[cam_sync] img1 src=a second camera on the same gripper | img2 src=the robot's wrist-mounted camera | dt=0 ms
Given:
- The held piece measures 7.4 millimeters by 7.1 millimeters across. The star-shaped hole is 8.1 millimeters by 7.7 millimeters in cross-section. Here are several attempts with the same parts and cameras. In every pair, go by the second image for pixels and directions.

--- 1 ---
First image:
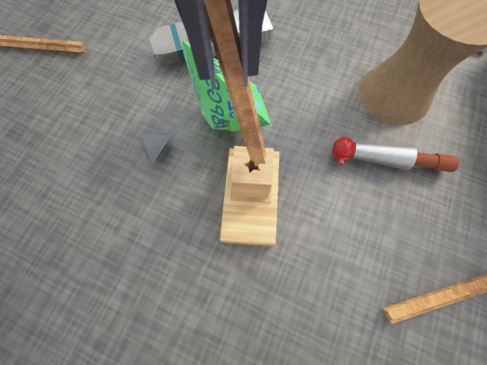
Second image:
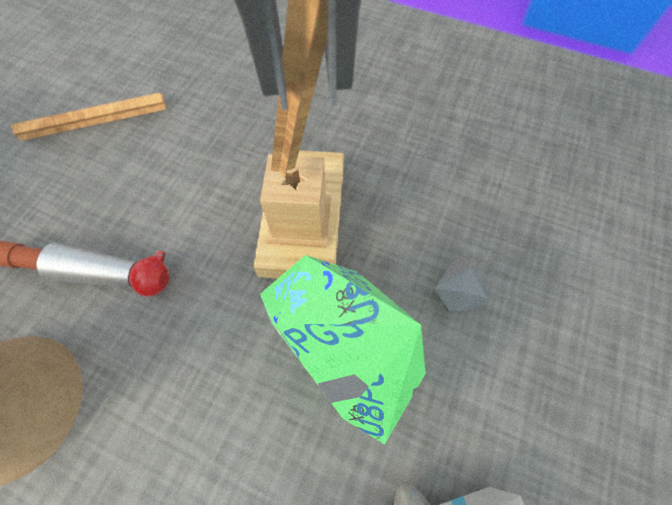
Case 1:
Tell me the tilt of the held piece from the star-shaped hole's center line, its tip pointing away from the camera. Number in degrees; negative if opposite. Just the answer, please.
16

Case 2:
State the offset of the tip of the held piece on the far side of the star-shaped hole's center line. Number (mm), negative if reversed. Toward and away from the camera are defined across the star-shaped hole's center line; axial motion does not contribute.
1

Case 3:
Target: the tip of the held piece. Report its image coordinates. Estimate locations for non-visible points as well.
(282, 166)

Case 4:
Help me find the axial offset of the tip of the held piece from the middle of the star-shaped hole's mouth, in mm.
6 mm

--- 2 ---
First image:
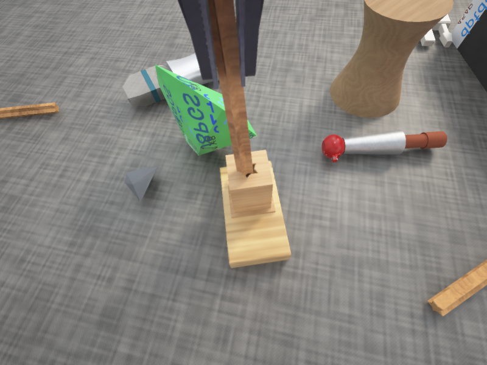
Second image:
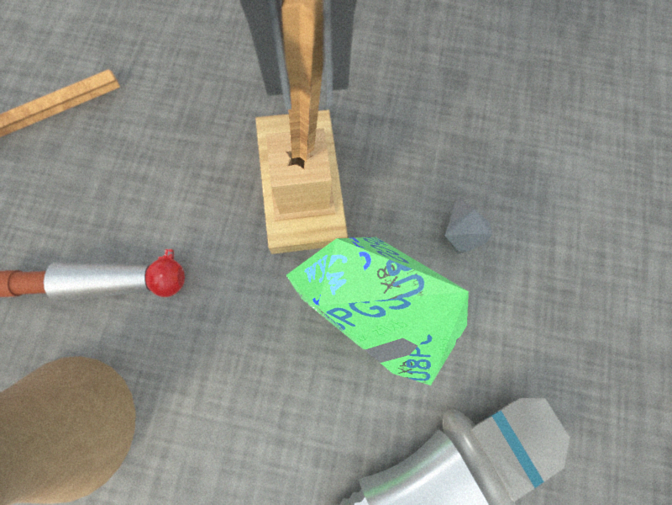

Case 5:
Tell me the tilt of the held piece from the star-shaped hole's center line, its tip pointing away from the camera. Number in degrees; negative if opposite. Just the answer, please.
10

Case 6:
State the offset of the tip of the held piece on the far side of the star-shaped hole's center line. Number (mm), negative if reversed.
1

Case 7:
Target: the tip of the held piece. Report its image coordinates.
(301, 150)

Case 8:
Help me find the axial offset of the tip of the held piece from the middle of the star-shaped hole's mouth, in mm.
1 mm

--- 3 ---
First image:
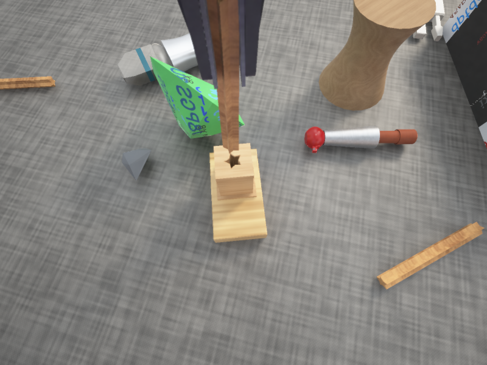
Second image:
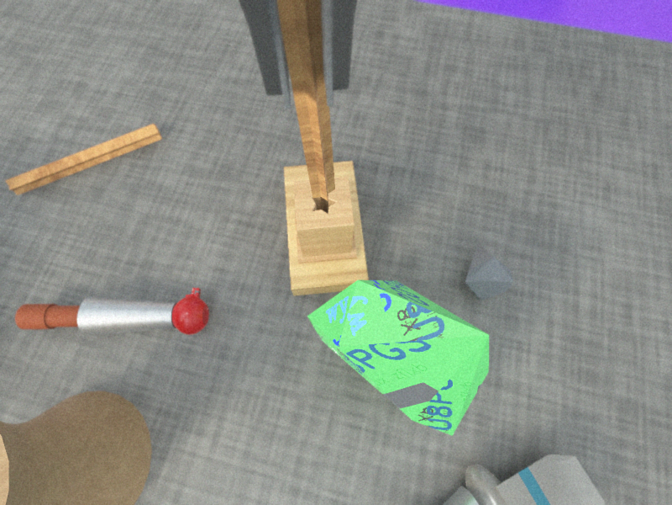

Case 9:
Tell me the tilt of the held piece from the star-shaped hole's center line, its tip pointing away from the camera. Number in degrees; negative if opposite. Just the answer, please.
0

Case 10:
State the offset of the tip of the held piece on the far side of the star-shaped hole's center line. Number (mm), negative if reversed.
-2

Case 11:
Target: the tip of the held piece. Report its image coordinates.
(322, 191)

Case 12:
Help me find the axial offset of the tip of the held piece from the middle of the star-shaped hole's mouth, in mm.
11 mm

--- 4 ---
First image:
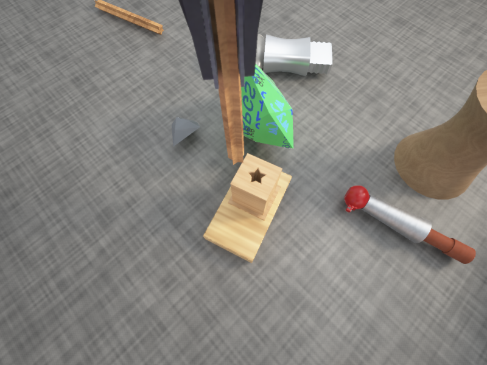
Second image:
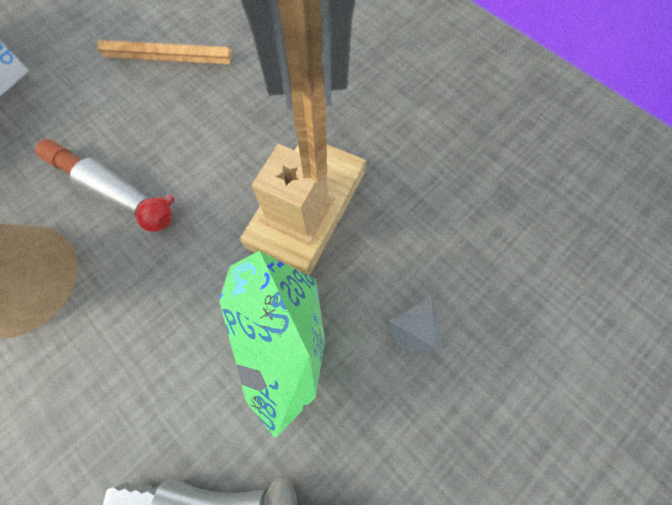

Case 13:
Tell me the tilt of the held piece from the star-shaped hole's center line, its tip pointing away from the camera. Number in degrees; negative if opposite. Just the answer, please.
7

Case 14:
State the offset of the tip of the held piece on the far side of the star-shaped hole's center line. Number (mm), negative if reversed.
-6

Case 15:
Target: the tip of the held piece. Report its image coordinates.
(314, 172)

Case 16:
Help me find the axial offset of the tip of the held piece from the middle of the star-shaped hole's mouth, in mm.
9 mm

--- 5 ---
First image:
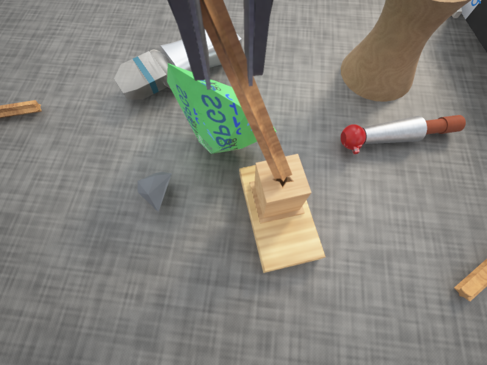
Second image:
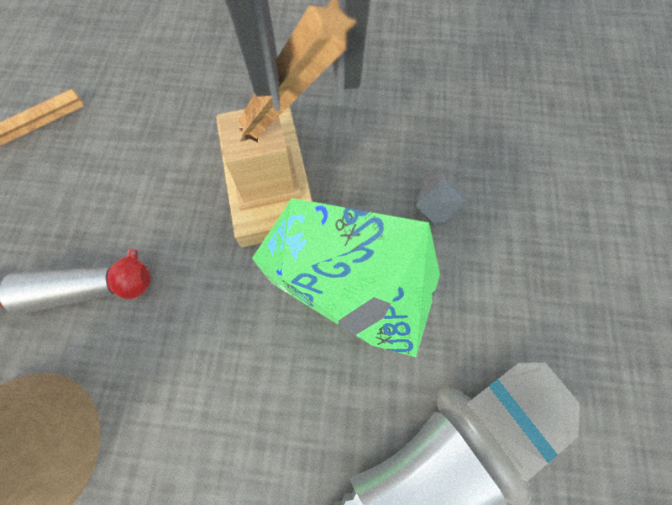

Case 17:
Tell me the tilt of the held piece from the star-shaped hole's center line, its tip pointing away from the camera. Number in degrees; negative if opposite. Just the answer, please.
31

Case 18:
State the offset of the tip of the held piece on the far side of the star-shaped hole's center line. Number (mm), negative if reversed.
0

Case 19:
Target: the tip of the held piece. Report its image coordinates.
(249, 127)

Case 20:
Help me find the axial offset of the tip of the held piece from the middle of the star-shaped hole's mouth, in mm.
2 mm
